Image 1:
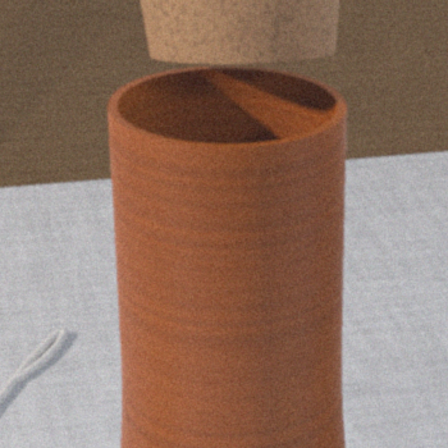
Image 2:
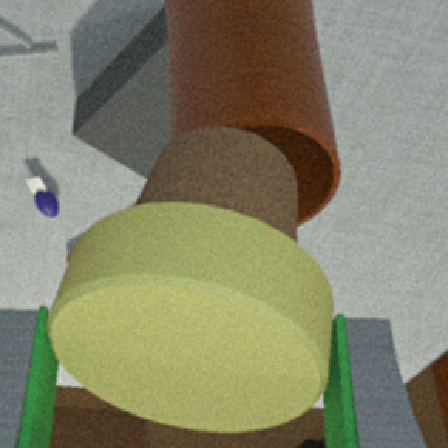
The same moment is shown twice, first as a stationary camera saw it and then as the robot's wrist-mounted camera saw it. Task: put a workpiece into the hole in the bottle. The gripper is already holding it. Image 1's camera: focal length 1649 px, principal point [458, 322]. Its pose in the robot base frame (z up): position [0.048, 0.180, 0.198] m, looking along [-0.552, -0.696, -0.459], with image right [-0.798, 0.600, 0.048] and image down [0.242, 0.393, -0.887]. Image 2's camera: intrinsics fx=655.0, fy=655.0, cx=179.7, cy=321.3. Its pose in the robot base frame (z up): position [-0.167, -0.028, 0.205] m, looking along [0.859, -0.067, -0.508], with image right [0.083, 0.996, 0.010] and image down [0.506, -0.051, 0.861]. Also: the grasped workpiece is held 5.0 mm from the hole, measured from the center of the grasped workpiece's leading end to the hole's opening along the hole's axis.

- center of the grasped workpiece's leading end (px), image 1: [243, 53]
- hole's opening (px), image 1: [228, 103]
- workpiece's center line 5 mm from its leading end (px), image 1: [241, 19]
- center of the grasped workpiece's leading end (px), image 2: [224, 185]
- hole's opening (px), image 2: [254, 185]
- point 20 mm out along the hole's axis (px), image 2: [261, 266]
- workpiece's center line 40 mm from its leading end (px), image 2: [183, 361]
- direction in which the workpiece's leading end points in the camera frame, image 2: [0.20, -0.81, 0.55]
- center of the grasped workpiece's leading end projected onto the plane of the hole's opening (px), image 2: [223, 165]
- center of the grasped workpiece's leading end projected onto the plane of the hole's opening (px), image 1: [243, 84]

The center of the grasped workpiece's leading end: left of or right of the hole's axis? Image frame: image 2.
left

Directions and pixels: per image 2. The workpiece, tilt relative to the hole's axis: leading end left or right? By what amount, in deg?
right, 11°

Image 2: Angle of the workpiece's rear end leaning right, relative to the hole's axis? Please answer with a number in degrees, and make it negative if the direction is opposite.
-11

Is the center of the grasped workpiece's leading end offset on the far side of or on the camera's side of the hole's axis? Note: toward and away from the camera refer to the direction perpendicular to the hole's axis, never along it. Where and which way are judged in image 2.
camera's side

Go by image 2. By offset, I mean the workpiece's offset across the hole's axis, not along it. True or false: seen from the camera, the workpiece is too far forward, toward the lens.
True

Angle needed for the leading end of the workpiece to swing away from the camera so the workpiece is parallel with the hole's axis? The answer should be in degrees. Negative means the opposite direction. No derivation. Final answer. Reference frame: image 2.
-5

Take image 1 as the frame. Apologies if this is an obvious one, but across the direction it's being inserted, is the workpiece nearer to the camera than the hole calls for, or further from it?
further
